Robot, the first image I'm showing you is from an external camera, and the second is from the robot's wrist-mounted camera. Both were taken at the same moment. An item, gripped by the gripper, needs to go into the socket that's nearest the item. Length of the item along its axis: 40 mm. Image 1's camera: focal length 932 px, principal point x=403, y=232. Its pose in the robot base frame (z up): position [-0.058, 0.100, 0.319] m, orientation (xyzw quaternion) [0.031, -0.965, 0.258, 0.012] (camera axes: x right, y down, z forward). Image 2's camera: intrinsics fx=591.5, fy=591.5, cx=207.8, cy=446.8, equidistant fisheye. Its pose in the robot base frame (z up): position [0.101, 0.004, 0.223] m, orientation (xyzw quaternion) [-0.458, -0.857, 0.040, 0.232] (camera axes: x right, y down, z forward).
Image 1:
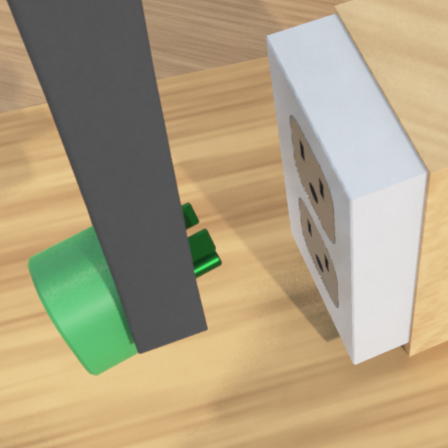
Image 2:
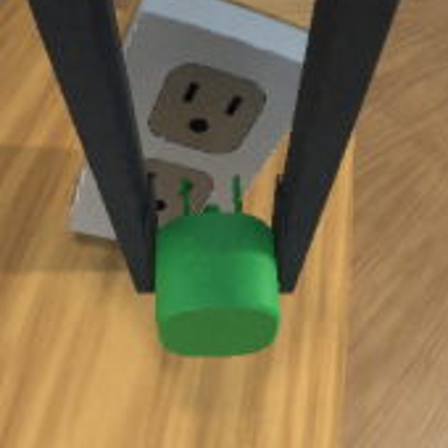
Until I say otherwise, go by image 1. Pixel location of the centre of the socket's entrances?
x=312, y=180

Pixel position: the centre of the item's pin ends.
x=210, y=239

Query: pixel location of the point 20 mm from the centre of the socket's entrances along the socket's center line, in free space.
x=238, y=207

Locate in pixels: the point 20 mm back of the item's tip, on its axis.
x=137, y=278

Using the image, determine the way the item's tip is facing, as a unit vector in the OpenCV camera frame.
[0.85, -0.47, 0.23]

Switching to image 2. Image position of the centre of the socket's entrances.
x=205, y=111

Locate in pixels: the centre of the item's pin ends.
x=211, y=194

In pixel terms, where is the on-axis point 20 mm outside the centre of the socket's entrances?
x=203, y=158

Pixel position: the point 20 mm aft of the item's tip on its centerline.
x=214, y=259

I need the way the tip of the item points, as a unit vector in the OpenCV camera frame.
[-0.04, -0.98, 0.21]

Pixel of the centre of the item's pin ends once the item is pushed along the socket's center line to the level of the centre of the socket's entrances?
x=214, y=123

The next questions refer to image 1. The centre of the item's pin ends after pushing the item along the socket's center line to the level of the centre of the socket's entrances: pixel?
x=319, y=199

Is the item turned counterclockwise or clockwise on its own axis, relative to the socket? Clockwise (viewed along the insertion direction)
counterclockwise

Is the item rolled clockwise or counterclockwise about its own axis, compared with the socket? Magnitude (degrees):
21.9° counterclockwise

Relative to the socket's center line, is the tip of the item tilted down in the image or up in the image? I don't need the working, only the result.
up

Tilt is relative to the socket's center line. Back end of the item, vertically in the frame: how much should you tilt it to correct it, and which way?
7.5°, up
